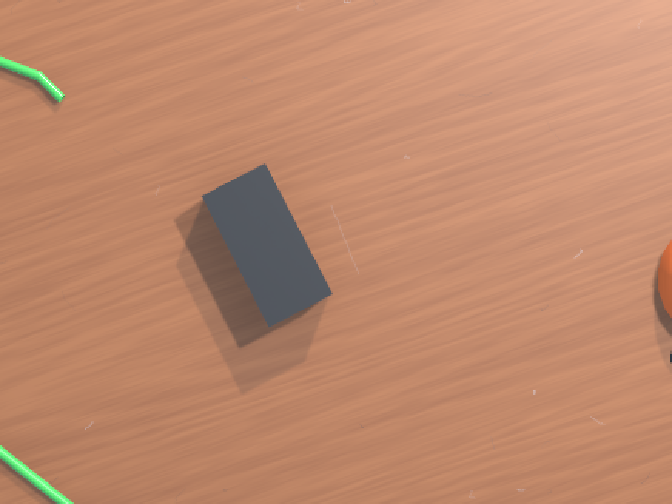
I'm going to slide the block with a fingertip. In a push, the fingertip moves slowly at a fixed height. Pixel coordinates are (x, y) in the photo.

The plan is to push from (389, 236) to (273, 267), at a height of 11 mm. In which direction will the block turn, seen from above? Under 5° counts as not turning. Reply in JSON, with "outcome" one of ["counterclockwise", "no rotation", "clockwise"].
{"outcome": "clockwise"}
